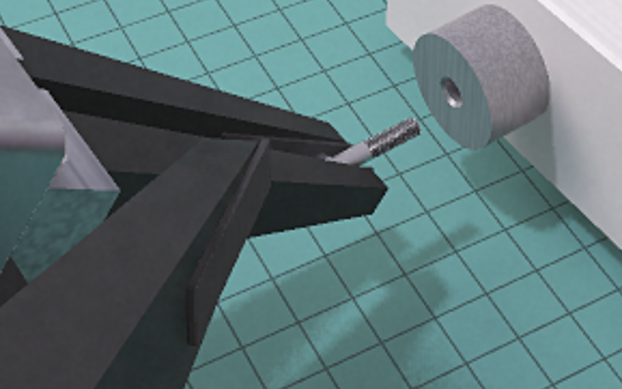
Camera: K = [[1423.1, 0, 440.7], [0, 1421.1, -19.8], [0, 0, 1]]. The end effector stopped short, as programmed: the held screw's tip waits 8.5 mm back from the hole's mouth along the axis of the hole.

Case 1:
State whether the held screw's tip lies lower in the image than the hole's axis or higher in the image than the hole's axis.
lower

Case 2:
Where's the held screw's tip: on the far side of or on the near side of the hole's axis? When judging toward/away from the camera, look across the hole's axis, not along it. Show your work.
Tip at [415, 125], hole at [451, 92]
Gap along the axis ≈ 8.5 mm
Pushed straight in, it lands at [462, 101]
Its miss has a component of 5.5 px to the near side
Scale that way ≈ 3.09 px/mm
Offset = 5.5 / 3.09 = 1.8 mm
Answer: near side

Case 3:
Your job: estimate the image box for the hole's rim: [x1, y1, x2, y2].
[442, 79, 459, 104]

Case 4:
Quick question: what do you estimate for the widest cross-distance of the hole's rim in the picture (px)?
27 px

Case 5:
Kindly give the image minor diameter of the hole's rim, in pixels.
12 px

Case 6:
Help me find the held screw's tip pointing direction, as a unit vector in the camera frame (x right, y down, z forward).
[0.80, -0.37, 0.47]

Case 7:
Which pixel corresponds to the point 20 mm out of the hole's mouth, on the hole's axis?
[338, 151]

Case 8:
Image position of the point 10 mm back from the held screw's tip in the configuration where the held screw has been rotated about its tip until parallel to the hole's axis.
[357, 156]

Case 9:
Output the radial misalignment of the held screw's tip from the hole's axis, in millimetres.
2.6 mm

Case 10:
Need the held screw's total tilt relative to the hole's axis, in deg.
1°
